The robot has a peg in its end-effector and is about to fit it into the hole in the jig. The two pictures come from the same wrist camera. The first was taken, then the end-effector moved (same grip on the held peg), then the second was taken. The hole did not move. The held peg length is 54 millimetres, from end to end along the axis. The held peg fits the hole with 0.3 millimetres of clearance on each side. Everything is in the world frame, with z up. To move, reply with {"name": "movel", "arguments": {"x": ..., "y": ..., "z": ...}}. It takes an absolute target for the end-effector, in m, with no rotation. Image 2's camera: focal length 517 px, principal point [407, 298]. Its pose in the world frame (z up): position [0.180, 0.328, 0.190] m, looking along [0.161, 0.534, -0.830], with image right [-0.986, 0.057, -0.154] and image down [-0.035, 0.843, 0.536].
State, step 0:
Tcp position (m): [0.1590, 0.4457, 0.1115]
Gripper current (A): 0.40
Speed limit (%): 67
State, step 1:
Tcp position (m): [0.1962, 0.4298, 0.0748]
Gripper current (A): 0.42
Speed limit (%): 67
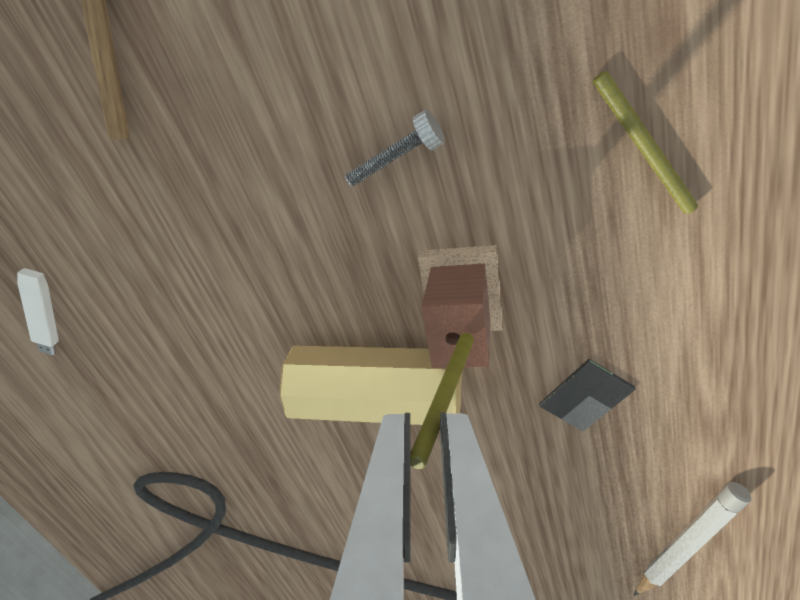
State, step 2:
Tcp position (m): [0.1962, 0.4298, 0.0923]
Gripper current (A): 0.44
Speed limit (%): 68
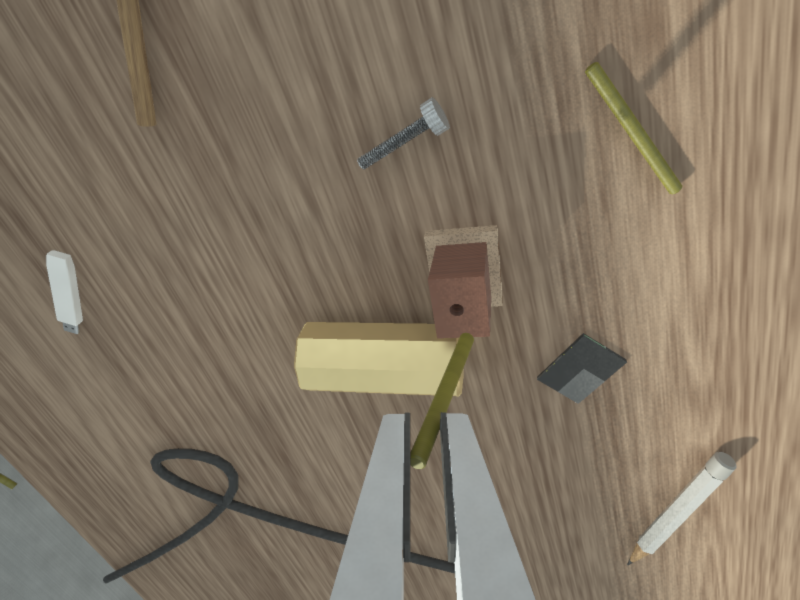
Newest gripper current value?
0.44 A
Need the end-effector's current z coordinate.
0.0923 m
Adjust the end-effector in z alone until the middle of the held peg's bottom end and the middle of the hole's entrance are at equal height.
{"name": "movel", "arguments": {"x": 0.1962, "y": 0.4298, "z": 0.0728}}
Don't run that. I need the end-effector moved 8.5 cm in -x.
{"name": "movel", "arguments": {"x": 0.1112, "y": 0.4298, "z": 0.0923}}
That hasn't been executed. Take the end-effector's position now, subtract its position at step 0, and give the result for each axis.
[0.0372, -0.0159, -0.0192]
